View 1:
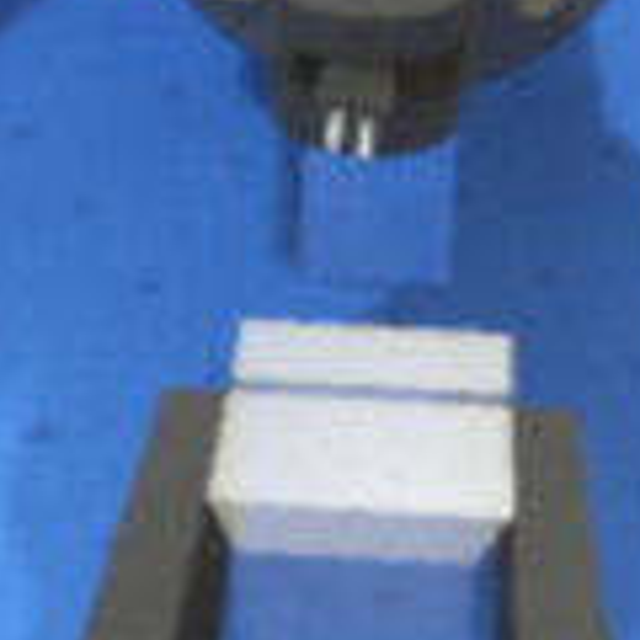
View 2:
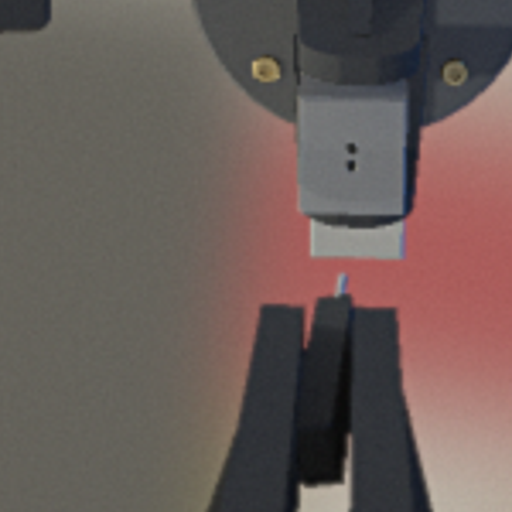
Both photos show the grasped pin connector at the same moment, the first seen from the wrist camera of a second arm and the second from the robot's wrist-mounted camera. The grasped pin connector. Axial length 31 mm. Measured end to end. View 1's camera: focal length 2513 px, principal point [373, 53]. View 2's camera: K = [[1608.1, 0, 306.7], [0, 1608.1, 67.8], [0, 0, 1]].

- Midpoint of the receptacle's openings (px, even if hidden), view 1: [371, 424]
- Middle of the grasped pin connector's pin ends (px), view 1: [348, 155]
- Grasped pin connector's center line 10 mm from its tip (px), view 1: [354, 102]
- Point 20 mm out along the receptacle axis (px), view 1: [384, 287]
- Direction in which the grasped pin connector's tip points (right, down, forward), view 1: [-0.04, 0.41, -0.91]
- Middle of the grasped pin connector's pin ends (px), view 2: [345, 288]
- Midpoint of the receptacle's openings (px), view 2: [352, 157]
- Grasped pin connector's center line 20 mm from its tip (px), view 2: [328, 389]
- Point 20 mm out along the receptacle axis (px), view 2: [349, 224]
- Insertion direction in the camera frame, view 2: [0.04, -0.34, 0.94]
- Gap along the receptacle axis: 43.5 mm
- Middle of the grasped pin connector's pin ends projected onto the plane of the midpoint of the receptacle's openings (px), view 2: [351, 130]
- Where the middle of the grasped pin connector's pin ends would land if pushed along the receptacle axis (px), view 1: [312, 419]
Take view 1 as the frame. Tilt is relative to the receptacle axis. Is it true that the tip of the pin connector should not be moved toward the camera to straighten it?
No
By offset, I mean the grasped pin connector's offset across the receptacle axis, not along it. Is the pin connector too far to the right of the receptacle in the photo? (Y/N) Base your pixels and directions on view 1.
N
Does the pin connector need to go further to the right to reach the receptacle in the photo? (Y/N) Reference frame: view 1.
Y
